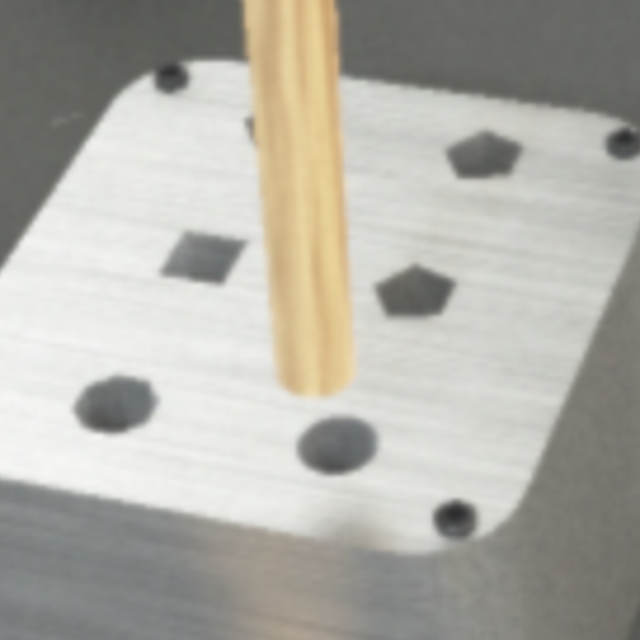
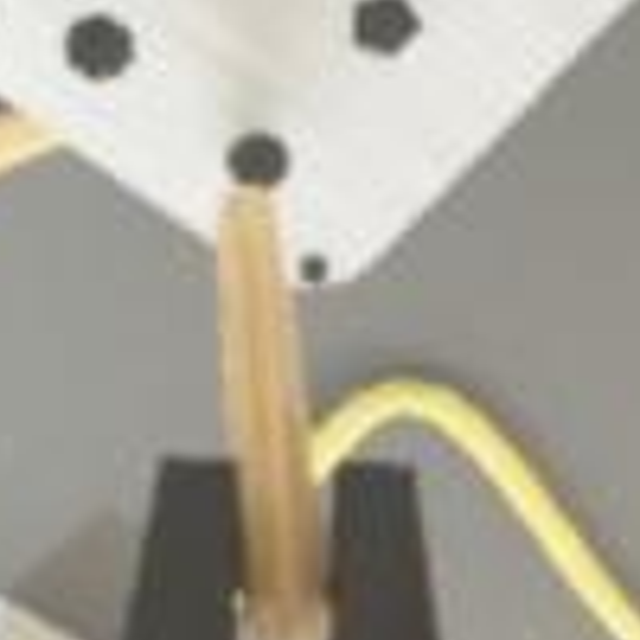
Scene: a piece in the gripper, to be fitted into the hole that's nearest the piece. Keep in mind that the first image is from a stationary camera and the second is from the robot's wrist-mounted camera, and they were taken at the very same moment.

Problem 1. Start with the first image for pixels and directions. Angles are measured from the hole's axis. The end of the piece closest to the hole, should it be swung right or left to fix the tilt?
It should be swung right.

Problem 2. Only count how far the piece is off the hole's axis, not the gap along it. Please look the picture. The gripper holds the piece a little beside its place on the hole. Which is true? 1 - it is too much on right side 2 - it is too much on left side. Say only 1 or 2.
2

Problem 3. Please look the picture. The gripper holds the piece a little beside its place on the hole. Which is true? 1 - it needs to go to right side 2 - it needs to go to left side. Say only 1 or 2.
1

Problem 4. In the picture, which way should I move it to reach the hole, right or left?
right

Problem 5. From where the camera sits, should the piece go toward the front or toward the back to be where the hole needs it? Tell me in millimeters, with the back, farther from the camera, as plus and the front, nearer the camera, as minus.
+1.2 mm

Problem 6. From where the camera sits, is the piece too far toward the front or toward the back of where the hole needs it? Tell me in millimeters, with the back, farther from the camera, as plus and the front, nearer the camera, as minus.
-1.2 mm
